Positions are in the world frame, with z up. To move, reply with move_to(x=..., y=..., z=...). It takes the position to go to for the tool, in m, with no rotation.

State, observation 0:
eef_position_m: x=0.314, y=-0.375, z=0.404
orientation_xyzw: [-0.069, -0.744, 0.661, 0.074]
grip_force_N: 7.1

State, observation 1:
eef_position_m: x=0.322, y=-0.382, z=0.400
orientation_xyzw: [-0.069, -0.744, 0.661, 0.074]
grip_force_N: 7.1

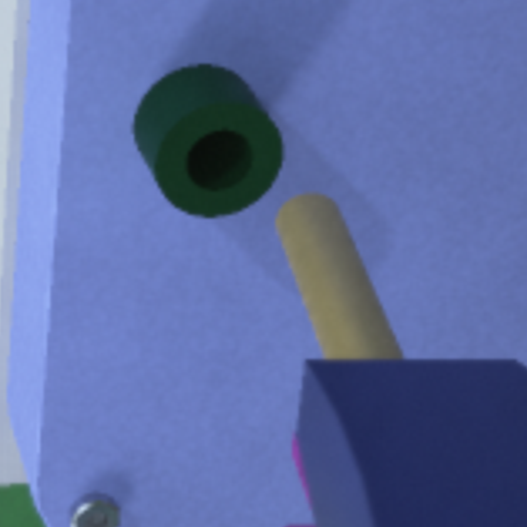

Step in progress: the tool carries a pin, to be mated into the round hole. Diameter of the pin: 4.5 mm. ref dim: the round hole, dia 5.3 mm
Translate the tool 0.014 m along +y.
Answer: move_to(x=0.322, y=-0.368, z=0.400)
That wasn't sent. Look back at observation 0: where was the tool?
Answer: x=0.314, y=-0.375, z=0.404
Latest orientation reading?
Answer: [-0.069, -0.744, 0.661, 0.074]
